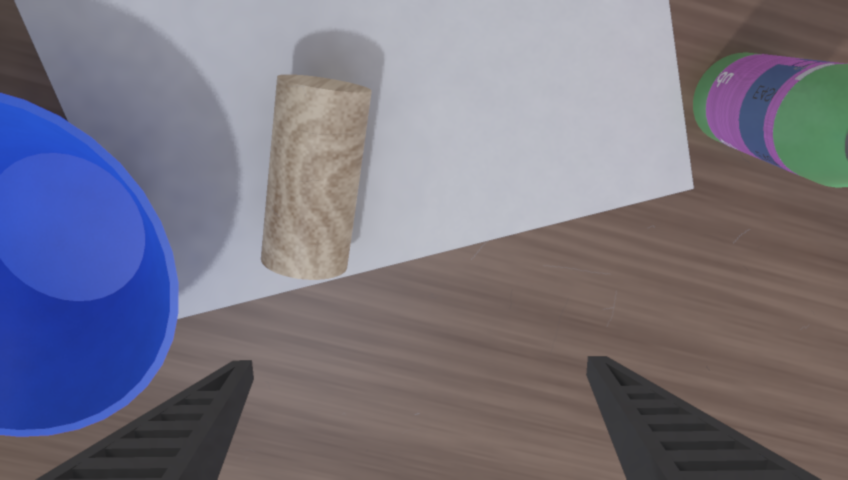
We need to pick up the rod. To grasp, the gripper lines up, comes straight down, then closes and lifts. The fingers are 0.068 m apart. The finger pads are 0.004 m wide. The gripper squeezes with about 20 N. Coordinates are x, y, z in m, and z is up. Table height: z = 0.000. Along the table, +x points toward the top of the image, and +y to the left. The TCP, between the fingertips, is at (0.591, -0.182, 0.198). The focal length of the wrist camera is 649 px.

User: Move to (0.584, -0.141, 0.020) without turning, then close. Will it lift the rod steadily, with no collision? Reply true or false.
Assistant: true
